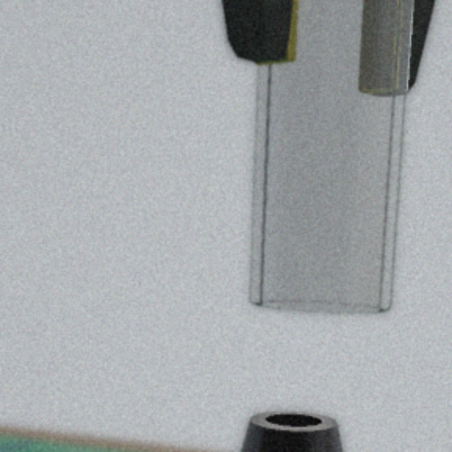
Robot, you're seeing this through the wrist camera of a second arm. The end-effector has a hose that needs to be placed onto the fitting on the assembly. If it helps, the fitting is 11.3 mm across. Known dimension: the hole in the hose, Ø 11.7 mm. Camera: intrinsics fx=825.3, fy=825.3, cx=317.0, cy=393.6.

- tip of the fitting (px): (293, 420)
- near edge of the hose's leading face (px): (320, 314)
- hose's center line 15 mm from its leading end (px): (328, 144)
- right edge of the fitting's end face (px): (338, 422)
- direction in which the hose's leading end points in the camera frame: [-0.05, 0.98, 0.19]
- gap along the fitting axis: 11.2 mm
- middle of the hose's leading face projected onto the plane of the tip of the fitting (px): (314, 420)
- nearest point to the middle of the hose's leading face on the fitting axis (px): (299, 306)
